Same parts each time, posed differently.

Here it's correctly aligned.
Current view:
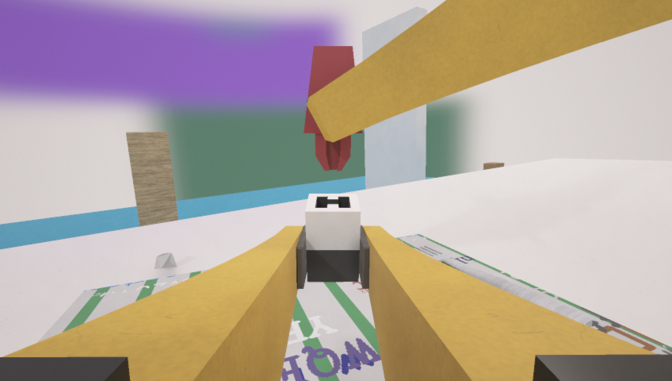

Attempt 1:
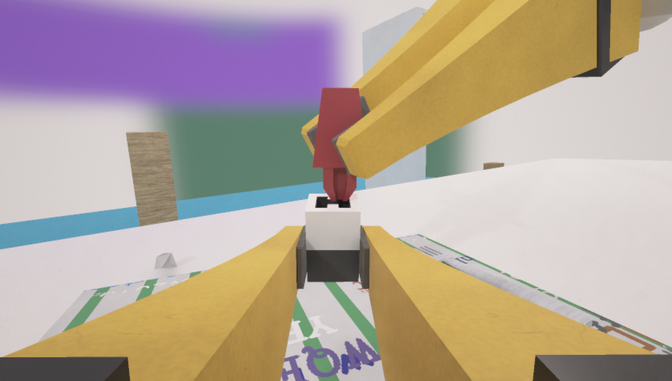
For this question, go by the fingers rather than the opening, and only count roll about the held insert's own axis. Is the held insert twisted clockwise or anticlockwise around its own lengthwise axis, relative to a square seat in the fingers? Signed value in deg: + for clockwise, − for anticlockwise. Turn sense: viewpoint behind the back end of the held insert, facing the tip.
28
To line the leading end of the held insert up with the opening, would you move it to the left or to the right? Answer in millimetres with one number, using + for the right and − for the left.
-2.0
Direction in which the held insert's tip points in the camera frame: [0.00, 0.95, 0.31]

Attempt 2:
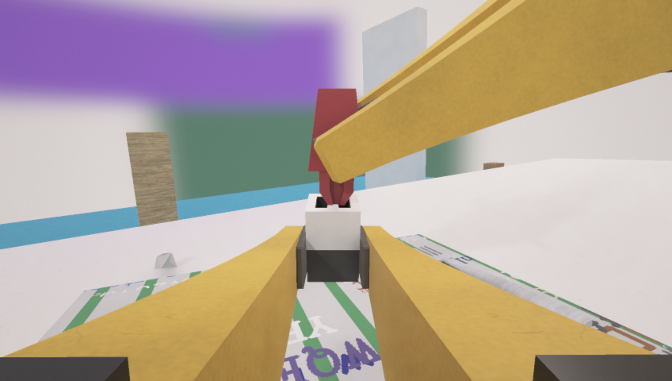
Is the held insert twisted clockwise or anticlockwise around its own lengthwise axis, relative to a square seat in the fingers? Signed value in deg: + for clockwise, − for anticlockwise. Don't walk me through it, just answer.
3
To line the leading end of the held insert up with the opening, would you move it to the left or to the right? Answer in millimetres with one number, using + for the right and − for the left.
-0.9
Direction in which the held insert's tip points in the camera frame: [-0.01, 0.95, 0.31]

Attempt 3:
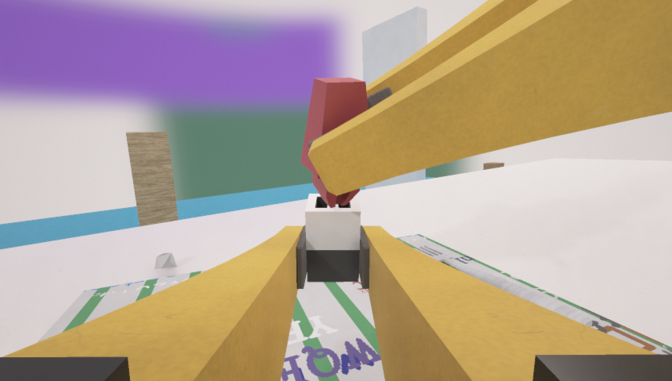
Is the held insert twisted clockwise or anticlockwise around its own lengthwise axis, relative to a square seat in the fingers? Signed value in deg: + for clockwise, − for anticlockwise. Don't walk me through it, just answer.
-26
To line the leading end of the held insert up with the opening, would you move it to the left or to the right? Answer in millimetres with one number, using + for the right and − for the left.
-0.5
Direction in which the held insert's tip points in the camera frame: [-0.04, 0.89, 0.45]

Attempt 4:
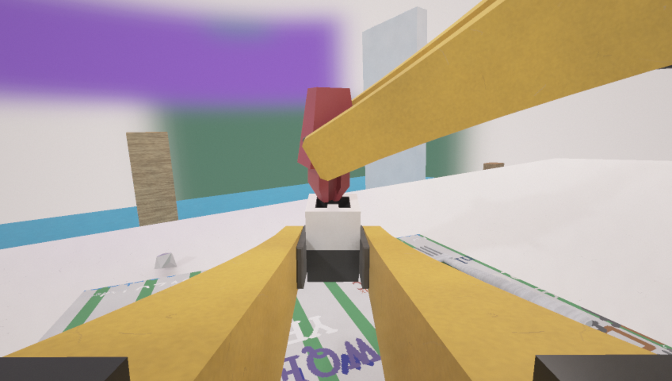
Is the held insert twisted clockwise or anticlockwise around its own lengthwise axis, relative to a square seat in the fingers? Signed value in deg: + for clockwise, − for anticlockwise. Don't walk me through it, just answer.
-24
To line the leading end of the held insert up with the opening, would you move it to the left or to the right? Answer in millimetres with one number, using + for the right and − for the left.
1.5
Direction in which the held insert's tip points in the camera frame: [-0.01, 0.96, 0.27]
